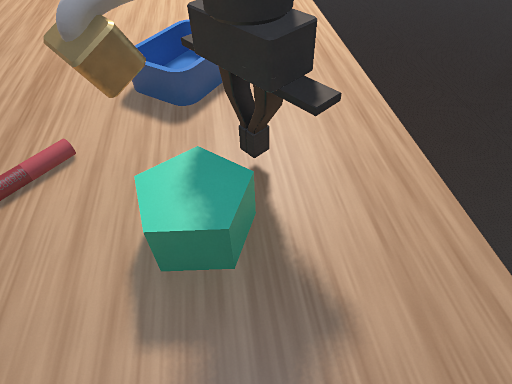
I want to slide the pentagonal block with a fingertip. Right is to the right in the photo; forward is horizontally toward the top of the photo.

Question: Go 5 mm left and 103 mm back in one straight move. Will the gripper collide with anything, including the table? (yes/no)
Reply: yes
